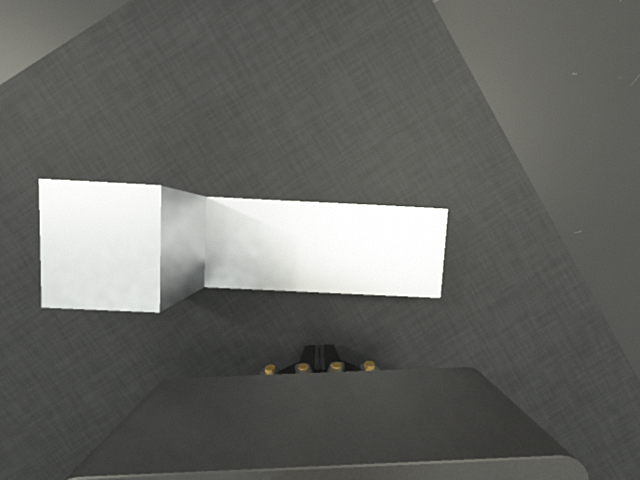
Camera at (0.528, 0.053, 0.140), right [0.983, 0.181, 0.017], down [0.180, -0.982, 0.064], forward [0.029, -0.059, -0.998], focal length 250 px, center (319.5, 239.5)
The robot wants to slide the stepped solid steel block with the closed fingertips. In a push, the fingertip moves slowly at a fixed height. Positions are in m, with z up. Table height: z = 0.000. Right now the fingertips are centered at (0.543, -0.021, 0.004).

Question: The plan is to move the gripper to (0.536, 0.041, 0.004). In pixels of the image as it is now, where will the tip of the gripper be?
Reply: (327, 247)

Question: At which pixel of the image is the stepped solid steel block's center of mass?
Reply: (238, 244)

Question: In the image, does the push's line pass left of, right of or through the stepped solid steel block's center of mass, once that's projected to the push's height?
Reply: Right of it

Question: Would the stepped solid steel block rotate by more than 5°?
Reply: Yes.
